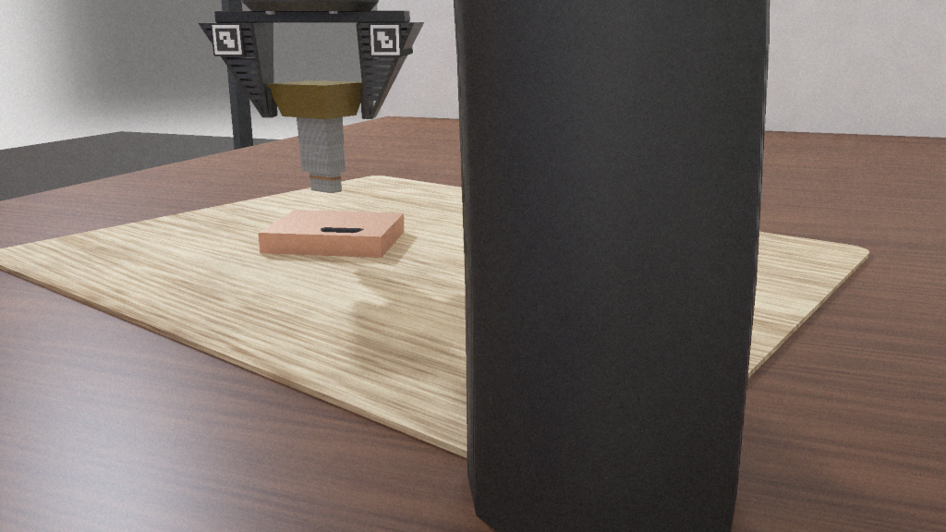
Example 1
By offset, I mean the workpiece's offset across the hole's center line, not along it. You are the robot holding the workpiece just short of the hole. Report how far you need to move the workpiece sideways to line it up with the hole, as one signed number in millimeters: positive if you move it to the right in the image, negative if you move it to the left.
+7.9 mm
